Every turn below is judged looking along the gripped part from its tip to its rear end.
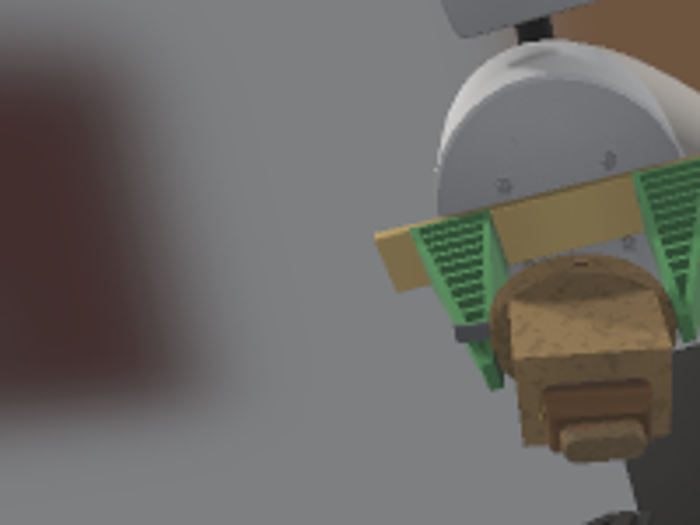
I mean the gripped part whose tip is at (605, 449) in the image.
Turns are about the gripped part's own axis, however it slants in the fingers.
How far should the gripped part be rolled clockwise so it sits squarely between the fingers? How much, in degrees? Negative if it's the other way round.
-12
